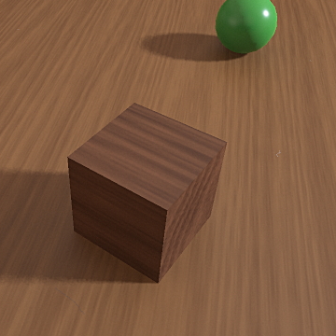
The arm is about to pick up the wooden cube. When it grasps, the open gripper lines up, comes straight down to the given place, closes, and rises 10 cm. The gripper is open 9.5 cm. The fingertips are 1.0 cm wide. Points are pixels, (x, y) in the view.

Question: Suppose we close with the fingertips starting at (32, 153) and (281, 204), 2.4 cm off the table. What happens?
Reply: It's held firmly, and lifts cleanly.
